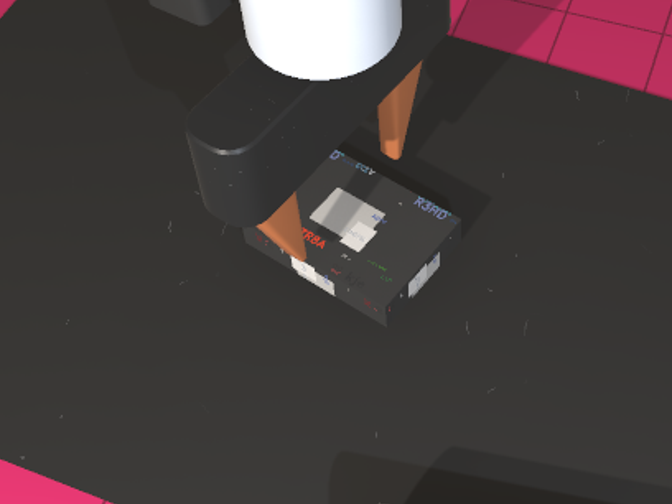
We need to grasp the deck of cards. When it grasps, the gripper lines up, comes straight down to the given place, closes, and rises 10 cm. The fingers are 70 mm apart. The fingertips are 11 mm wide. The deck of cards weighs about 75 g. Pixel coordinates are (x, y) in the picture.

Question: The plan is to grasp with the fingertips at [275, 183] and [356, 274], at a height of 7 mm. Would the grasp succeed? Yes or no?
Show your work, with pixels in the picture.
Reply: Way in: a finger hits the deck of cards at [364, 260].
Answer: No
